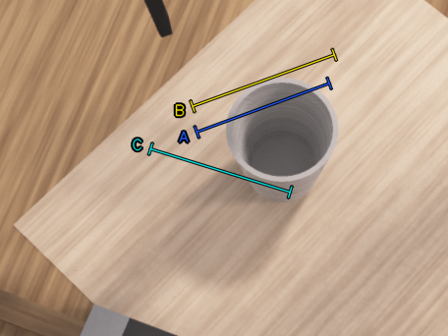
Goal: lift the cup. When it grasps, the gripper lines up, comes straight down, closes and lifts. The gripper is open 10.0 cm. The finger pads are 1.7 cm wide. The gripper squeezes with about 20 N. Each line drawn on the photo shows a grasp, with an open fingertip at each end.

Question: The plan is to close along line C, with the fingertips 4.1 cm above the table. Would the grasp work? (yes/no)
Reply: no
